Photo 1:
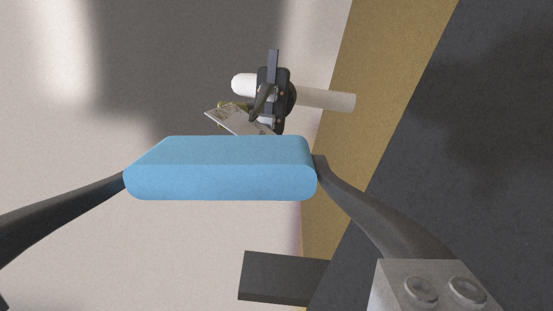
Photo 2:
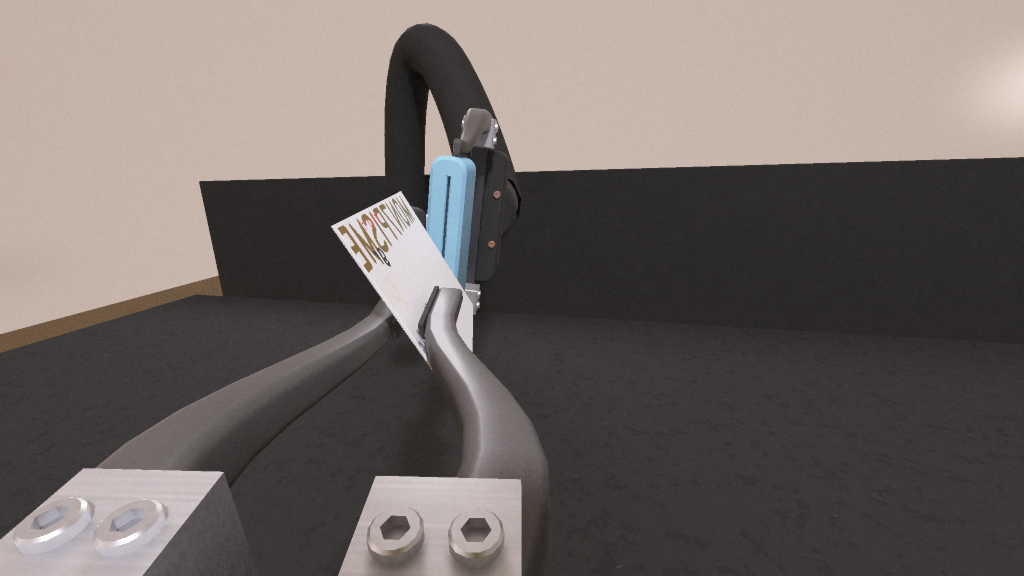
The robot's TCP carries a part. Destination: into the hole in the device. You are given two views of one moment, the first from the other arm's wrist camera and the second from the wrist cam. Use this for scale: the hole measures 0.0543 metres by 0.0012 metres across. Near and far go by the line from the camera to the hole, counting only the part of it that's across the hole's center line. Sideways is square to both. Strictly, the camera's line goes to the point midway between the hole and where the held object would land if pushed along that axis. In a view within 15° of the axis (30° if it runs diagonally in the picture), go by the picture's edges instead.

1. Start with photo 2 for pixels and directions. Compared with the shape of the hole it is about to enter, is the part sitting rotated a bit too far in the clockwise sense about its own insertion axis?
No
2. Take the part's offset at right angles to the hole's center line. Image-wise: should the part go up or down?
Up
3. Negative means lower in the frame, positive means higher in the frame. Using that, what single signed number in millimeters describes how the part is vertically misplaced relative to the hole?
-1 mm
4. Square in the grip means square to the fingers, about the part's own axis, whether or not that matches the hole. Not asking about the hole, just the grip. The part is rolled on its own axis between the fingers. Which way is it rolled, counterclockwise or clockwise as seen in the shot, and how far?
Counterclockwise, 30°
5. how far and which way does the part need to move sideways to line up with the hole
2 mm left
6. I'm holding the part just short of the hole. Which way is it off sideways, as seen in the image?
Right.
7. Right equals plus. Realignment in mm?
-2 mm
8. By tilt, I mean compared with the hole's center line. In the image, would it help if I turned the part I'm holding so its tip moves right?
Yes
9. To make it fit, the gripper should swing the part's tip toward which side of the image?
Right
